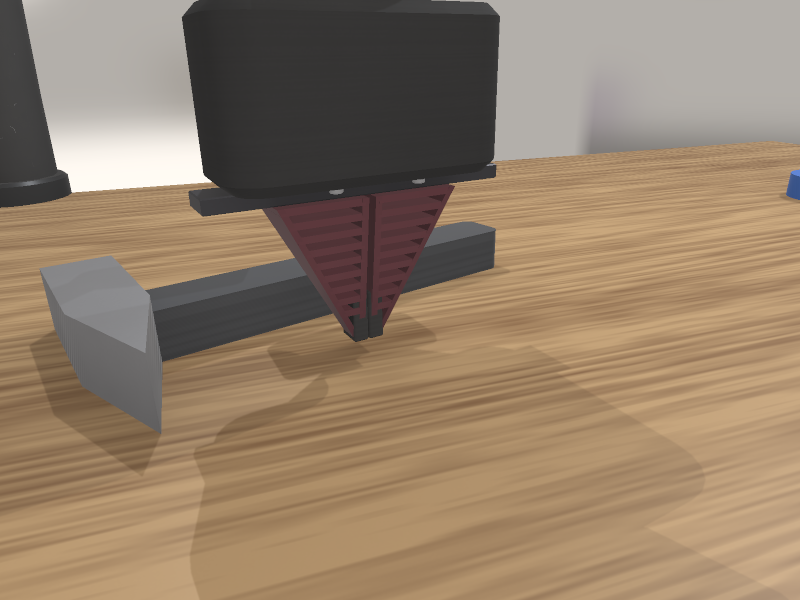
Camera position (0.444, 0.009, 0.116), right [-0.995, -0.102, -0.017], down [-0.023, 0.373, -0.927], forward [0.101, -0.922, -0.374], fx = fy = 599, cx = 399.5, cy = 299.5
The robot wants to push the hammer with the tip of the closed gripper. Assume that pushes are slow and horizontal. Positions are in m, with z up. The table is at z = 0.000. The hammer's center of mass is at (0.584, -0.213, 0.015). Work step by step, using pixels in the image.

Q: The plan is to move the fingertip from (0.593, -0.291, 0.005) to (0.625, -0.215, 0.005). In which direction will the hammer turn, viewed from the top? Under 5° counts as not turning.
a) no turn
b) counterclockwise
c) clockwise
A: Center of mass: (133, 318)
Path: (192, 278) to (52, 335)
Looking along the push, its line passes 0.039 m right of the center of mass.
Pushing on the right turns it counterclockwise.
Answer: b
